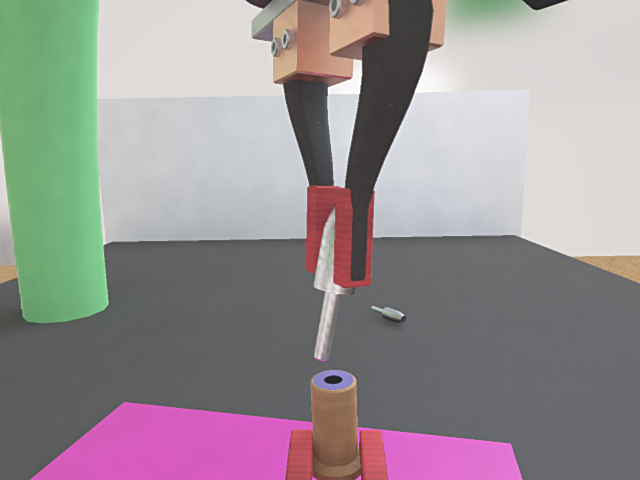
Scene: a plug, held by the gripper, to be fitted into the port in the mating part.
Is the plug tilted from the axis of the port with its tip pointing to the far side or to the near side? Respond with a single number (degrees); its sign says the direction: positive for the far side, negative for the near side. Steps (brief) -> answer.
Tip at (320, 359)
10 mm back along its center line: (327, 320)
If it were straight, that would be at (319, 321)
The difference has a component of 1.7 px to the far side
At about 1.41 px/mm, that's 1.7 / 1.41 = 1.2 mm
Its tail end leans asin(1.2 / 10) = 7° that way, so its tip points to the near side
Final answer: -7
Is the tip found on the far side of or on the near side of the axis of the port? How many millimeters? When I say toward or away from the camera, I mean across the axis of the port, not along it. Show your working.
Tip at (320, 359), port at (333, 379)
Gap along the axis ≈ 2.1 mm
Pushed straight in, it lands at (321, 367)
Its miss has a component of 13.2 px to the far side
Scale that way ≈ 1.9 px/mm
Offset = 13.2 / 1.9 = 6.9 mm
Final answer: Far side, 6.9 mm
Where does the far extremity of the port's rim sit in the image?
(333, 375)
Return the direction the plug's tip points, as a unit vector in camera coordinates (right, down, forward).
[-0.18, 0.98, 0.05]
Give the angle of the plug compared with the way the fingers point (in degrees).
10°
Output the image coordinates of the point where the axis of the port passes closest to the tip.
(333, 371)
